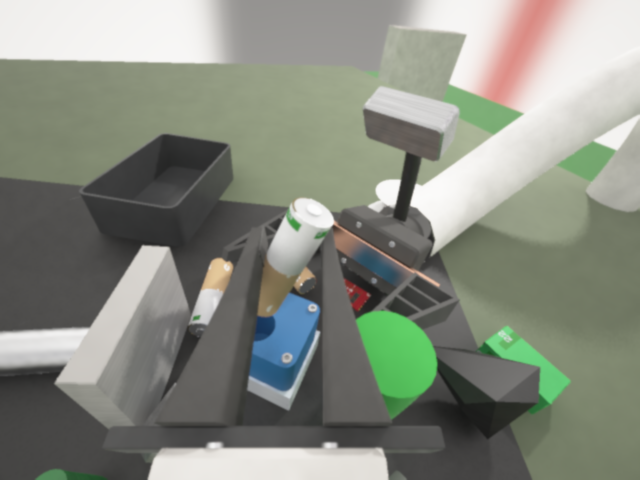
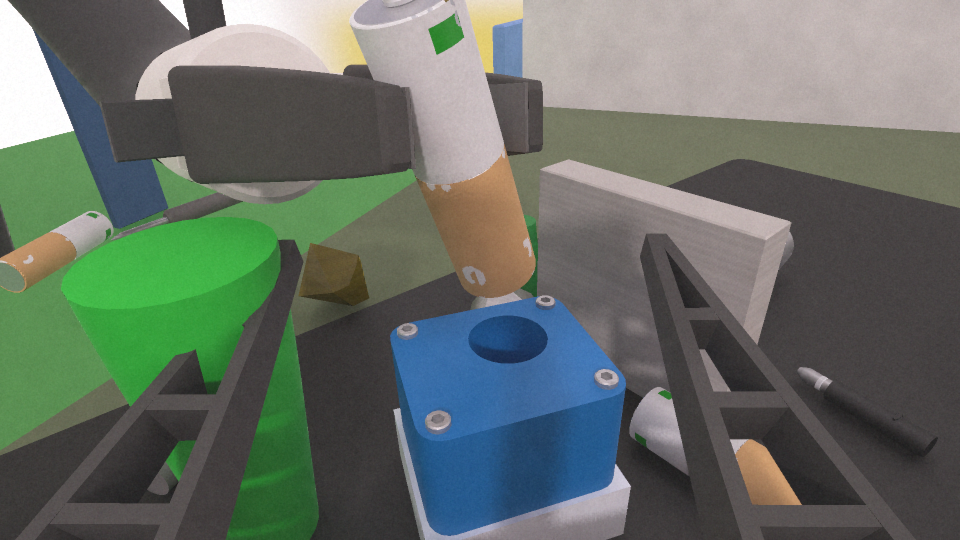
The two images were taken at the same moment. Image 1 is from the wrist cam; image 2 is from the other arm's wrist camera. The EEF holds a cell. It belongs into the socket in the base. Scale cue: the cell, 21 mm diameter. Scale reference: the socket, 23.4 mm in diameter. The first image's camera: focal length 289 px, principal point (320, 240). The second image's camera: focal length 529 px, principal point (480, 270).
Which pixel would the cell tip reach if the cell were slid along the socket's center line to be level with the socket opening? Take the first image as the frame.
(263, 324)
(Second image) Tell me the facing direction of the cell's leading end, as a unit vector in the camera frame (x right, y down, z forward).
[0.26, 0.68, 0.68]
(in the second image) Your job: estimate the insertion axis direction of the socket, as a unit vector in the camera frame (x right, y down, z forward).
[0.03, 0.87, 0.49]
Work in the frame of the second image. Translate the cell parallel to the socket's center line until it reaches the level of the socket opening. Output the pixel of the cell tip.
(498, 343)
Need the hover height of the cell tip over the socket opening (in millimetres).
24.8 mm
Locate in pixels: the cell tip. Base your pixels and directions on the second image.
(497, 269)
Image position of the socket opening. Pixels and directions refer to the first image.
(257, 324)
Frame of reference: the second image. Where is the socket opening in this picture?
(507, 338)
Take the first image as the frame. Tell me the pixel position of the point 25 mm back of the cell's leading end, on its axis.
(277, 274)
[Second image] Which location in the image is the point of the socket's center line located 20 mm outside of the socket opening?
(507, 279)
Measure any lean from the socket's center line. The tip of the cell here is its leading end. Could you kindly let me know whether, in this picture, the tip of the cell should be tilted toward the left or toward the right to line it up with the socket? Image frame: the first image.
The tip should be tilted toward the right.
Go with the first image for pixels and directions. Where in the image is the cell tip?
(262, 301)
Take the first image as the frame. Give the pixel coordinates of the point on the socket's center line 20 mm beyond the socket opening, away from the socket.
(256, 306)
